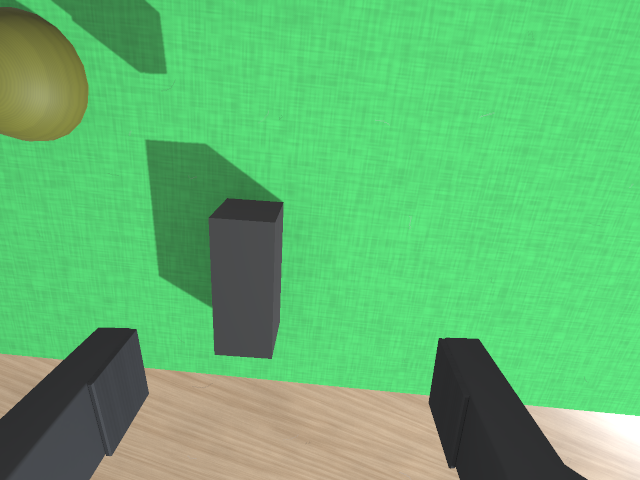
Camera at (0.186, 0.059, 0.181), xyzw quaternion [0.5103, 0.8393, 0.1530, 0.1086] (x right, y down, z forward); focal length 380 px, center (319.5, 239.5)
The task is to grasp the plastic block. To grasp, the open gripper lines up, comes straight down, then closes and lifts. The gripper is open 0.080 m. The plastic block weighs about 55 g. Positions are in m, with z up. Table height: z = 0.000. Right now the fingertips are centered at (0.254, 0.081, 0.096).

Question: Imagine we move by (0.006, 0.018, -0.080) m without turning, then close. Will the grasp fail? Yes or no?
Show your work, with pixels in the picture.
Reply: Open fingertips: (251, 274) and (416, 279)
Their height above the table: 0.016 m
Way in: a finger hits the plastic block at (244, 310).
Answer: Yes
